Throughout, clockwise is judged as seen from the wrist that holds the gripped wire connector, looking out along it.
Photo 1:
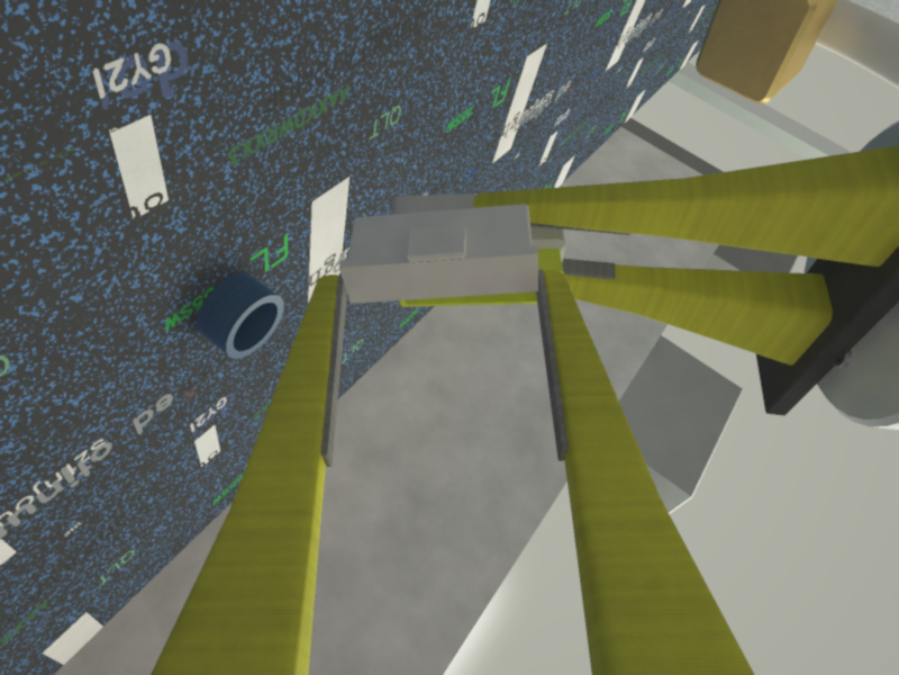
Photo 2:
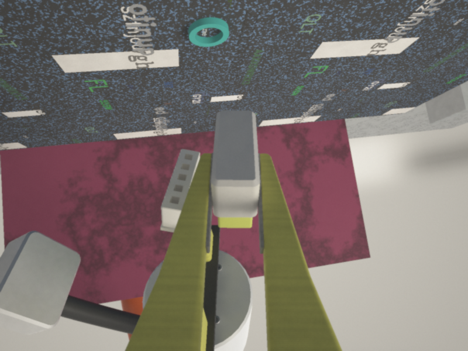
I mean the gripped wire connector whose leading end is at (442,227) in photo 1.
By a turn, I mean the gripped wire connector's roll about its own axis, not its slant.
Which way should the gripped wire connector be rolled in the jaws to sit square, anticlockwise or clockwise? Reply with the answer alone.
clockwise

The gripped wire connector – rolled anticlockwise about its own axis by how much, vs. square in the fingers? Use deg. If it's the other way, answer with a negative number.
6

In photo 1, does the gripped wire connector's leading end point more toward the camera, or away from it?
away
